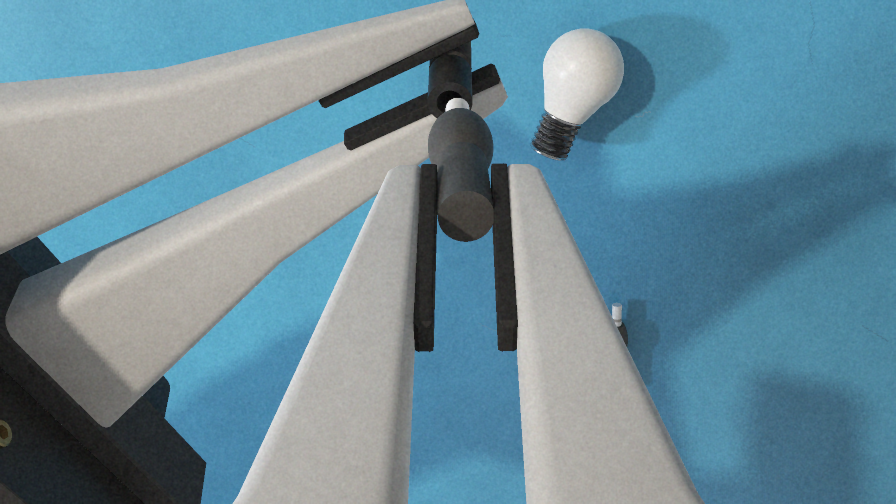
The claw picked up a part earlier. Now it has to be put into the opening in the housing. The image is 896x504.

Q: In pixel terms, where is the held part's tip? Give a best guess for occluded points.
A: [457, 108]

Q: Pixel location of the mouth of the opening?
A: [449, 102]

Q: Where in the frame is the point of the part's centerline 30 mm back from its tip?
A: [464, 192]

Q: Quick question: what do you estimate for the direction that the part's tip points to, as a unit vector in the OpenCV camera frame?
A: [-0.02, -0.48, 0.88]

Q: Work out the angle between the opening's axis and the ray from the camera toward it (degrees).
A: 29°

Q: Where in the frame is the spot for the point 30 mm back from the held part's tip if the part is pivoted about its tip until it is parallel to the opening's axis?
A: [457, 228]

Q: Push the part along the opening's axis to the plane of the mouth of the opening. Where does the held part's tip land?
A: [457, 103]

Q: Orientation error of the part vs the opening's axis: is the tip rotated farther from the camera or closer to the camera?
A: farther
